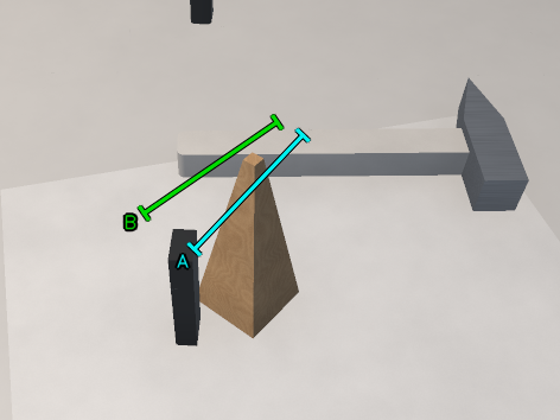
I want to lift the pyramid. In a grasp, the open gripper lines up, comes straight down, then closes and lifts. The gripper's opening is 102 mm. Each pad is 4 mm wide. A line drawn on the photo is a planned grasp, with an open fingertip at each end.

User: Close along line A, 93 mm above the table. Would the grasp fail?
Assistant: No
